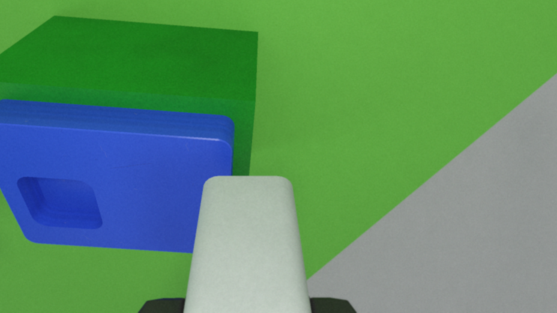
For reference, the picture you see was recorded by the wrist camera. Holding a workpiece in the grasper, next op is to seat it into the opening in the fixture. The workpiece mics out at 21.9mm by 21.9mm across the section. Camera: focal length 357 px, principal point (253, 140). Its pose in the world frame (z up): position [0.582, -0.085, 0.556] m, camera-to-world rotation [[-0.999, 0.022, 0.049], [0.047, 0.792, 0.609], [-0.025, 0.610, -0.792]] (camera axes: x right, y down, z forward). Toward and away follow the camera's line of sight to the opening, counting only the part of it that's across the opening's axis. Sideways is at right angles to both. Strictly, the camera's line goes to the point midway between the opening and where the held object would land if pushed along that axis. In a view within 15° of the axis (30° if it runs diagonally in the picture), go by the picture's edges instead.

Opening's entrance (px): (61, 204)
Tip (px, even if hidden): (247, 207)
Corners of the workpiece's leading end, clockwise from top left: (204, 176), (291, 176), (286, 235), (209, 235)
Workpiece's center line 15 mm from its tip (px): (247, 256)
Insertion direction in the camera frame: [0.02, -0.61, 0.79]
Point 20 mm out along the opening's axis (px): (28, 261)
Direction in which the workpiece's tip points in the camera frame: [-0.01, -0.56, 0.83]
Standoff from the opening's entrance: 12 mm
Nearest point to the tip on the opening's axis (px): (42, 236)
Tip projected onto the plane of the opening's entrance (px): (249, 175)

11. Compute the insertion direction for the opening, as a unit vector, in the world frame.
[0.00, 0.00, -1.00]

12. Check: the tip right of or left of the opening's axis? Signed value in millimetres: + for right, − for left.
49

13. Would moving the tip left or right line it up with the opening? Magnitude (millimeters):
49 mm left

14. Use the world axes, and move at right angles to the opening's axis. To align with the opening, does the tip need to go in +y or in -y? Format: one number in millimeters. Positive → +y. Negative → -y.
11

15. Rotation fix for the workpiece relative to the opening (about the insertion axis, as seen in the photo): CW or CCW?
CW

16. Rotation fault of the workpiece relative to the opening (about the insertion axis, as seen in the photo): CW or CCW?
CCW

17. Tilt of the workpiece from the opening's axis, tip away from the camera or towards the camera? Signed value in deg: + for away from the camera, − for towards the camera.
4

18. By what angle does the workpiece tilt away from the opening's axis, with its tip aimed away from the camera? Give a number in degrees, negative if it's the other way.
4

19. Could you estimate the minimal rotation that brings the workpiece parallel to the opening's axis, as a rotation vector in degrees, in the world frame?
[-3, 2, 0]

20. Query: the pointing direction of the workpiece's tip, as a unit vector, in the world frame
[0.04, 0.06, -1.00]

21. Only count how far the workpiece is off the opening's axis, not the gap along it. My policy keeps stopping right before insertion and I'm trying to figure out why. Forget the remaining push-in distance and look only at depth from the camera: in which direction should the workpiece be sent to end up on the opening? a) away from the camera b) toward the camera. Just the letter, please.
a

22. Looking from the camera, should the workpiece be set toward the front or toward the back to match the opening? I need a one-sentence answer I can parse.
It should be set toward the back.
